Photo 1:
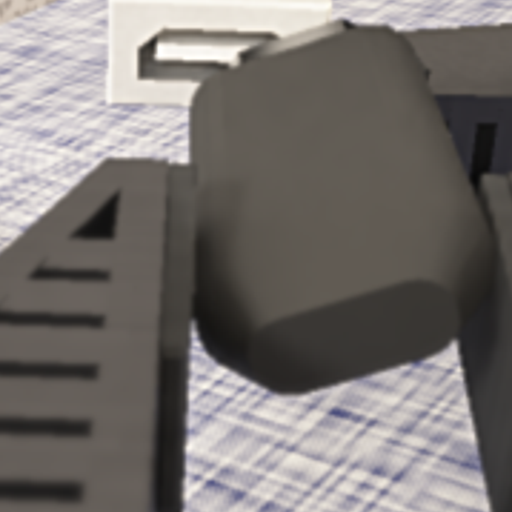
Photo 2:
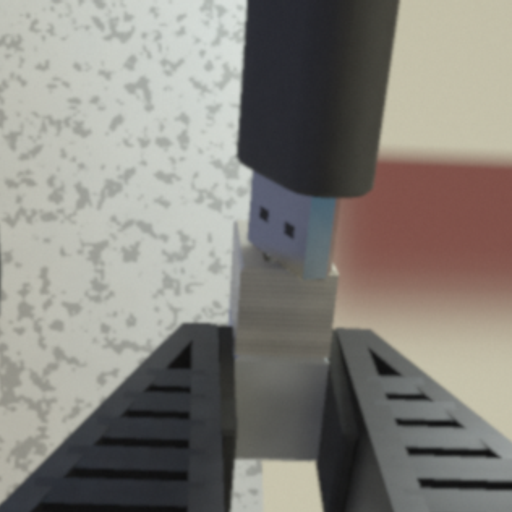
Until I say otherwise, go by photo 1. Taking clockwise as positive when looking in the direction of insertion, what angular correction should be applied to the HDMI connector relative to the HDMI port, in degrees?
21°

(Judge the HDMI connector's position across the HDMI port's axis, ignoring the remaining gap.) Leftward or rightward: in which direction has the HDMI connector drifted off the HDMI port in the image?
Rightward

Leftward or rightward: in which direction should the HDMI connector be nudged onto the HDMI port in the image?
Leftward

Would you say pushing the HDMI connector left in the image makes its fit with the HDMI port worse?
No
